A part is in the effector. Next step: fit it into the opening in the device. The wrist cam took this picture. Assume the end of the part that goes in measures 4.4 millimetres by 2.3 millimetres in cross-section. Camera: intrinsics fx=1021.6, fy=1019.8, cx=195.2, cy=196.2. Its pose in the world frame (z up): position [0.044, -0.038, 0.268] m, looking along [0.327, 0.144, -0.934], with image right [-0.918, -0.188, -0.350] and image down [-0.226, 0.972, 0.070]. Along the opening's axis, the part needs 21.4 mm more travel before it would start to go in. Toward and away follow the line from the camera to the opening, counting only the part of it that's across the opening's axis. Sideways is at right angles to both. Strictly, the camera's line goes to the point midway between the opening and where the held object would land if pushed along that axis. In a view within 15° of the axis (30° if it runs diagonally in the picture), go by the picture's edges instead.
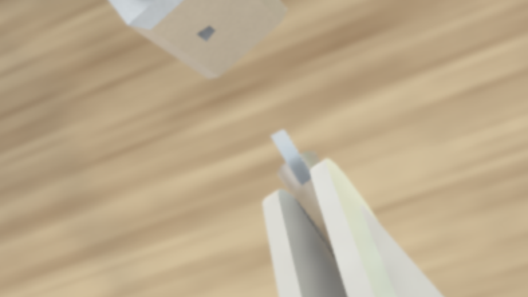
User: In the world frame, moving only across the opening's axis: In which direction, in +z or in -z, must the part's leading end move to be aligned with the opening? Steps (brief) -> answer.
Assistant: Move right ≈ 1.0 mm, along [-0.61, -0.76, -0.22]
Move away from the camera ≈ -1.6 mm, along [0.00, 0.28, -0.96]
z: 1.0 × -0.22 + -1.6 × -0.96 = 1.3 mm
So: +z

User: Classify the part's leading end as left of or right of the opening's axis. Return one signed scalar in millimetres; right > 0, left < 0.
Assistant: -1.0

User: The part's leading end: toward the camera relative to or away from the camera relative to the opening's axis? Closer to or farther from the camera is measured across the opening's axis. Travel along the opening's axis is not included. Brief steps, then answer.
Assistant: Tip at [279, 134], opening at [206, 33]
Gap along the axis ≈ 21.4 mm
Pushed straight in, it lands at [204, 40]
Its miss has a component of 4.2 px away from the camera
Scale that way ≈ 2.68 px/mm
Offset = 4.2 / 2.68 = 1.6 mm
So: Away

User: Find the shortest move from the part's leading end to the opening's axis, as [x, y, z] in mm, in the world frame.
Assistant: [-0.6, -1.2, 1.3]
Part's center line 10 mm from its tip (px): [310, 186]
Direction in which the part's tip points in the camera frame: [-0.47, -0.84, 0.29]
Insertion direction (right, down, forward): [-0.55, -0.76, 0.33]
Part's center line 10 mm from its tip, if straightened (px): [316, 182]
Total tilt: 7°
